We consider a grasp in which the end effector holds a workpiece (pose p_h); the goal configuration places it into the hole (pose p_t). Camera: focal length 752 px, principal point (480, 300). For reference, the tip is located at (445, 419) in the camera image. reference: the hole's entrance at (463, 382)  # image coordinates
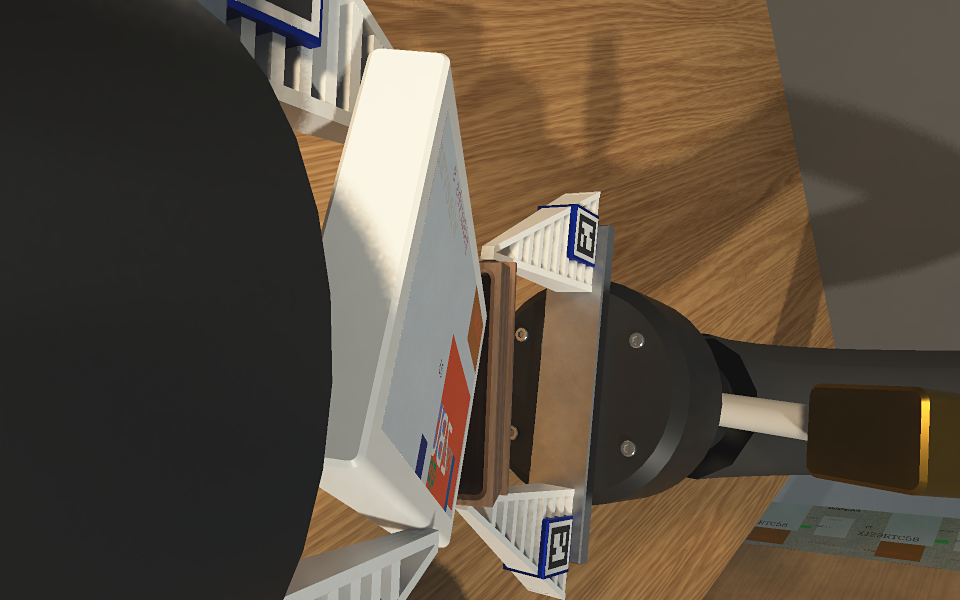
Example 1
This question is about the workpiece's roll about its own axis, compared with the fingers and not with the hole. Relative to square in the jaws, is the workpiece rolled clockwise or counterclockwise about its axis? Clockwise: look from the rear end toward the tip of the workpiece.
Clockwise
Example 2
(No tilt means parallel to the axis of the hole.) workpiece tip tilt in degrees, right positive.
-4
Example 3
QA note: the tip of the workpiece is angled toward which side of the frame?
Left
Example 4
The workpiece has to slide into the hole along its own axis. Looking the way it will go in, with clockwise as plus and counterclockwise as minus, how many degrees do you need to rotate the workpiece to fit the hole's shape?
-4°
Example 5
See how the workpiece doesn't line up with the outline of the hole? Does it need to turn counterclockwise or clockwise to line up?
counterclockwise
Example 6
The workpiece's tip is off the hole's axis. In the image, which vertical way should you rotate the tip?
Up
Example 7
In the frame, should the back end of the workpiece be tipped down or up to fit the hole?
down
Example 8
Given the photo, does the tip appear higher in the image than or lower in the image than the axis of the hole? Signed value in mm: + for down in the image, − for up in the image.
7.1
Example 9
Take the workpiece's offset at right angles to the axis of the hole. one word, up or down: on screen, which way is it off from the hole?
down
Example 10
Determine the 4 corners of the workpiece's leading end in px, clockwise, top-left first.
(445, 309), (484, 313), (446, 545), (401, 538)
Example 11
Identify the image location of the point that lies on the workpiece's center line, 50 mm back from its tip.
(413, 343)
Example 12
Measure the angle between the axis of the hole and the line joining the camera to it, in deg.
11°
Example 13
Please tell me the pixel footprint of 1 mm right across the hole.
4.0
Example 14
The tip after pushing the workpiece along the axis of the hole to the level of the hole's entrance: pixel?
(458, 411)
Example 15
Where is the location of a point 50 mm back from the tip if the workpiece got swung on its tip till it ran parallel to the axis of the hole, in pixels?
(386, 460)
